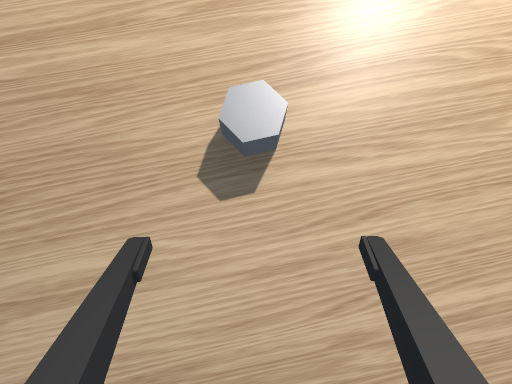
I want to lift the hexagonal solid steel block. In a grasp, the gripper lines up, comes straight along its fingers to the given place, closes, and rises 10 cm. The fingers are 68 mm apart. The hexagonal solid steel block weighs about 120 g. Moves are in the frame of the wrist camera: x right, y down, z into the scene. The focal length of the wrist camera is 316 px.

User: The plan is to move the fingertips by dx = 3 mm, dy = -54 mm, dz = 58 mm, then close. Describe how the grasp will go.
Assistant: It's held firmly, and lifts cleanly.

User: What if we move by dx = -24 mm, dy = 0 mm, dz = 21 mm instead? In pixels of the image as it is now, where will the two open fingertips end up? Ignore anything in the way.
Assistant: [108, 233] and [281, 232]

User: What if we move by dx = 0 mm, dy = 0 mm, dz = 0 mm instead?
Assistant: [151, 240] and [359, 239]
